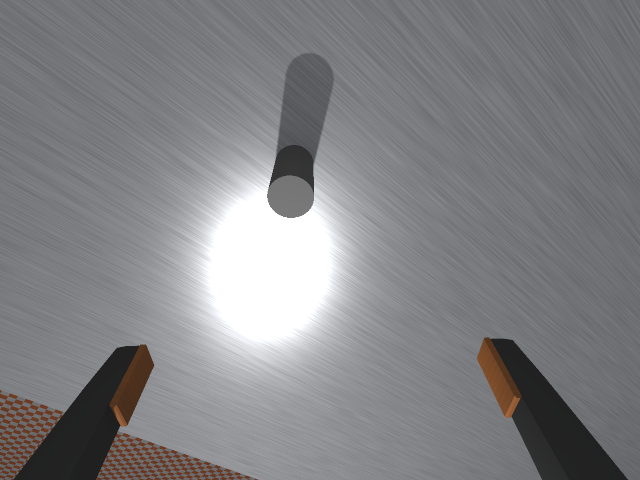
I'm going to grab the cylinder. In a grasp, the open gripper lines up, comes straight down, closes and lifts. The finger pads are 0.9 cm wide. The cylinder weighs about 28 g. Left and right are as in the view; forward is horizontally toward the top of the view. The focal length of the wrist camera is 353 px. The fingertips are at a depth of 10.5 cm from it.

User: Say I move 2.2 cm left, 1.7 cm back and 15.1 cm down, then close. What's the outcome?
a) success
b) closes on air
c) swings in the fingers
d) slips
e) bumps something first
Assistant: d

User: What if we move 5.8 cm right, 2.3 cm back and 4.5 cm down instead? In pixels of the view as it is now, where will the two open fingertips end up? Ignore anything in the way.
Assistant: (336, 303) and (555, 299)

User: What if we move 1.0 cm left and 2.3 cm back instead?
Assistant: (137, 400) and (432, 394)

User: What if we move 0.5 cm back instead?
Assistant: (155, 365) and (475, 359)

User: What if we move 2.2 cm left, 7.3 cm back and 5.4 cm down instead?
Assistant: (183, 362) and (366, 359)
